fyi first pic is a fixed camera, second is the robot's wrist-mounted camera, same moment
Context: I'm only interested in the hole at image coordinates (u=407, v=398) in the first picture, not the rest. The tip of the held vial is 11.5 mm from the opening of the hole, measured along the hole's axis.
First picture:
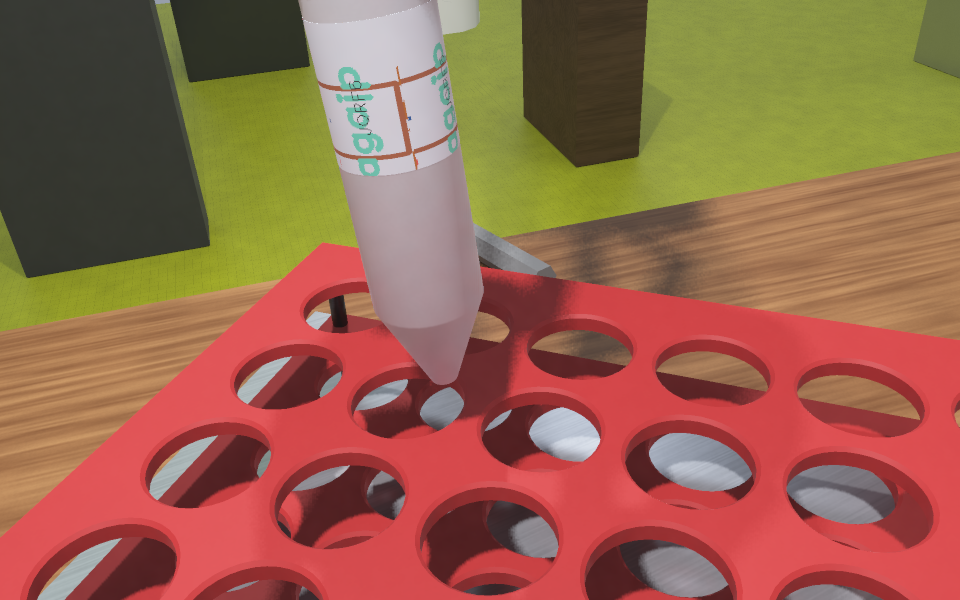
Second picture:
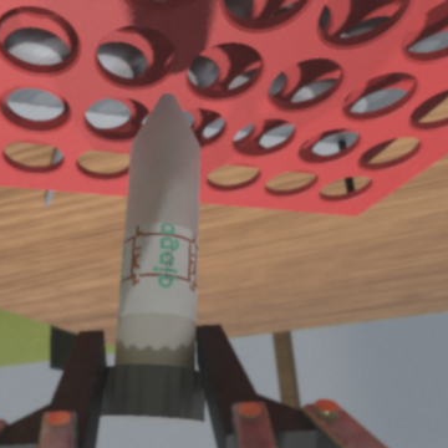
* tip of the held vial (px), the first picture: (444, 376)
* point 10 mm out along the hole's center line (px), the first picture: (403, 364)
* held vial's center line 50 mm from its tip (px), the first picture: (402, 169)
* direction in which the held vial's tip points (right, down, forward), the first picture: [0.14, 0.85, 0.51]
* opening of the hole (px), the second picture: (135, 60)
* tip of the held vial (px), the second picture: (168, 99)
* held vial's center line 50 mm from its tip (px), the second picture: (161, 228)
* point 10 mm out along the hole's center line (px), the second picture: (136, 84)
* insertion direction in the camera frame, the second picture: [-0.04, -0.96, 0.29]
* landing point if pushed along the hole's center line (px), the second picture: (166, 72)
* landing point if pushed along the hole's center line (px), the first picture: (448, 416)

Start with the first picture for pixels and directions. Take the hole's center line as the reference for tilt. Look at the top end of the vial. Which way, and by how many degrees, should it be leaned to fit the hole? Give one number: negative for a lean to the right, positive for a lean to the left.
-5.3°

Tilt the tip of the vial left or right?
Left

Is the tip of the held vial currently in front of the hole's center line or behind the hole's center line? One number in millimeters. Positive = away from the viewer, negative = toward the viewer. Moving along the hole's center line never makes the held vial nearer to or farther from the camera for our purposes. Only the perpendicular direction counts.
-8

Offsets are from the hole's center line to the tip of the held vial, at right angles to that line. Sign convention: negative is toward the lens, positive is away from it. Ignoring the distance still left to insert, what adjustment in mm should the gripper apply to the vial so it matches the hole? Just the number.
8

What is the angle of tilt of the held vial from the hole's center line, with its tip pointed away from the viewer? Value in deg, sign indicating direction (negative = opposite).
-1.8

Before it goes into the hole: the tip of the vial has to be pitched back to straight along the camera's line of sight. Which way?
Away from the lens

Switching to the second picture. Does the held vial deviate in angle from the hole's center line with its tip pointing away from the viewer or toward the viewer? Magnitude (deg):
away, 0.8 deg

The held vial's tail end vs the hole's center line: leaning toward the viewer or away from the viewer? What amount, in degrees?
toward, 0.8 deg

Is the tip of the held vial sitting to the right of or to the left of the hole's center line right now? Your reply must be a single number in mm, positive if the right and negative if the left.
10

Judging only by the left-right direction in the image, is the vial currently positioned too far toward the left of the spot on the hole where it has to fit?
No
